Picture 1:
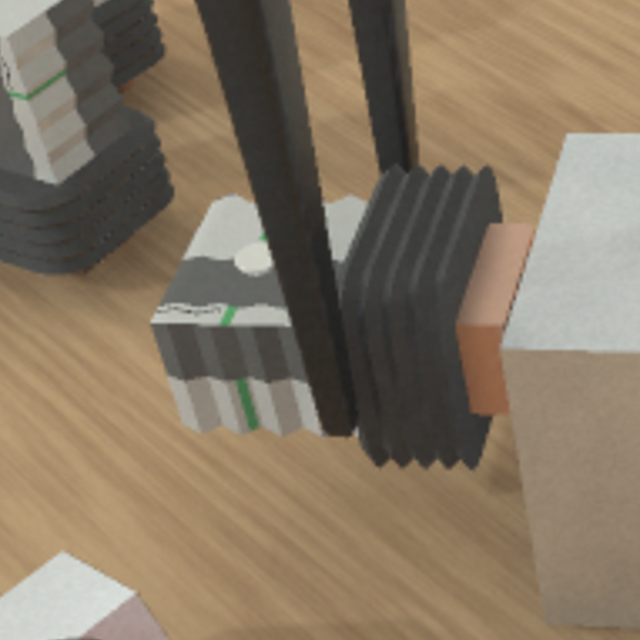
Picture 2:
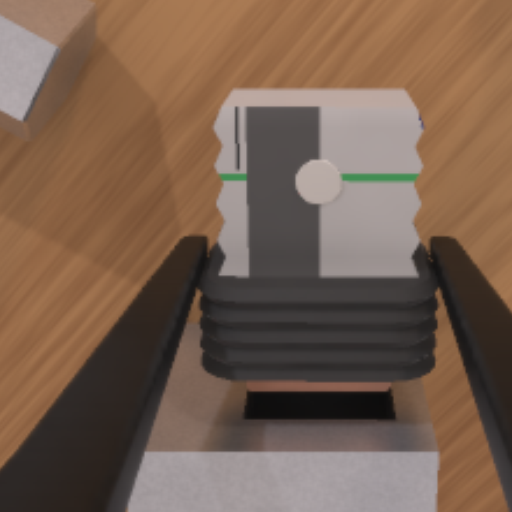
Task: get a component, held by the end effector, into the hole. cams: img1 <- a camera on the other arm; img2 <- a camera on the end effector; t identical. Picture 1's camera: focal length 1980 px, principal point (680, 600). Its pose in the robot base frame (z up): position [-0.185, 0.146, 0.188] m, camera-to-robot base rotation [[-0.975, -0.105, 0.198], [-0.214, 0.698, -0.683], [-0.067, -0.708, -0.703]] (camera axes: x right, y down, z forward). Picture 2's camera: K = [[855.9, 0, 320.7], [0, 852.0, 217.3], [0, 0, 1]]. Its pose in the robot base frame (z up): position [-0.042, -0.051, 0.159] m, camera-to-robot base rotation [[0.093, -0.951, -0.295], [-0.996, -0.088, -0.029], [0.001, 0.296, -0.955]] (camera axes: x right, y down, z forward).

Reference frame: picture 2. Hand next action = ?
It's lined up and straight, so push it straight in.
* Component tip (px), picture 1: (526, 318)
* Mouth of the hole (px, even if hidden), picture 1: (558, 318)
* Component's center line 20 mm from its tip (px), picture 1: (380, 315)
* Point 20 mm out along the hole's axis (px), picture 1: (413, 315)
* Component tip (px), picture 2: (318, 371)
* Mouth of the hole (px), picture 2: (319, 394)
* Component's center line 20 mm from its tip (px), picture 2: (318, 258)
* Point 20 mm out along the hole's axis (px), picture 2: (320, 283)
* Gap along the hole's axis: 4.4 mm
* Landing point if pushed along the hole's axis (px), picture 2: (318, 394)
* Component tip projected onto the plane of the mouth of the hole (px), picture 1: (558, 319)
